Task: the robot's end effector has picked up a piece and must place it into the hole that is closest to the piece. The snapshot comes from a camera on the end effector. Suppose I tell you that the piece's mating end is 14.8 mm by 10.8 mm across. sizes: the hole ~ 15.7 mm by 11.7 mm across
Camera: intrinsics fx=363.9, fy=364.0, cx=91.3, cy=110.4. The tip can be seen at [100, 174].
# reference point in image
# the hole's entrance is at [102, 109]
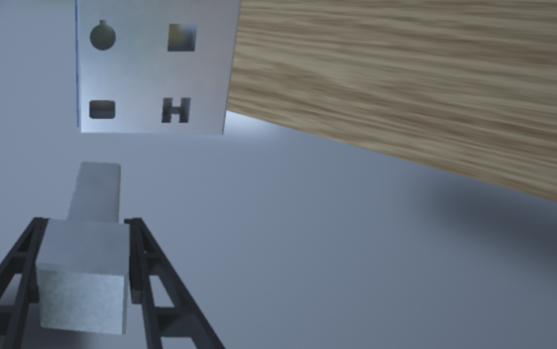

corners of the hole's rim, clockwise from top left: [88, 100], [115, 100], [115, 119], [89, 118]
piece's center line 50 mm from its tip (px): [83, 292]
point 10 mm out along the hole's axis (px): [102, 115]
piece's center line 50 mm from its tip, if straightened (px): [97, 285]
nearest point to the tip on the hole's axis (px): [100, 191]
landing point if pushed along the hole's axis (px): [102, 98]
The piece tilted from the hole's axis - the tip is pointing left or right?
right
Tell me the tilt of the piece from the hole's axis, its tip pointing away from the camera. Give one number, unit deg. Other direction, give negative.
-3
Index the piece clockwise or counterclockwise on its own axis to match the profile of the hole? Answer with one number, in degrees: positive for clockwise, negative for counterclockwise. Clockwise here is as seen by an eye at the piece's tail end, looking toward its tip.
0
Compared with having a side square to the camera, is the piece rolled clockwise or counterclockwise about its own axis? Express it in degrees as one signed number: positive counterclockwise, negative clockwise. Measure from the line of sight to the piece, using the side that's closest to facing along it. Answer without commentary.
7
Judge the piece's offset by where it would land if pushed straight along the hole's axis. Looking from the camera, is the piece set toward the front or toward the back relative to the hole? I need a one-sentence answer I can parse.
It is set toward the front.
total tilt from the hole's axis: 5 degrees
